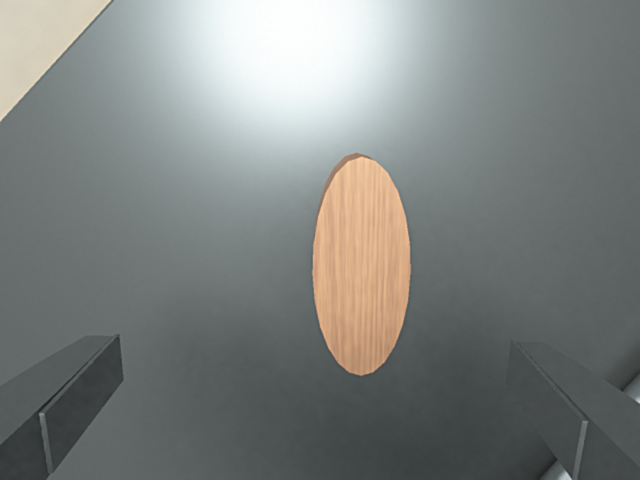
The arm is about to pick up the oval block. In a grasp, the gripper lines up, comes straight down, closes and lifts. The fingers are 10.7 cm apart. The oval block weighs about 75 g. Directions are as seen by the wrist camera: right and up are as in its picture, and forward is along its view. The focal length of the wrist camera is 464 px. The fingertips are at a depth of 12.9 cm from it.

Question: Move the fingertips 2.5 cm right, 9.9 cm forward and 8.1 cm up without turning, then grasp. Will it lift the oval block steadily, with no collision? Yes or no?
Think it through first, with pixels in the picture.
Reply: Open fingertips: [258, 141] and [476, 145]
Their height above the table: 1.0 cm
Way in: clear.
The fingers overlap it by 2.1 cm from their tips.
They only catch its edge, so the first finger pushes it aside.
Answer: No
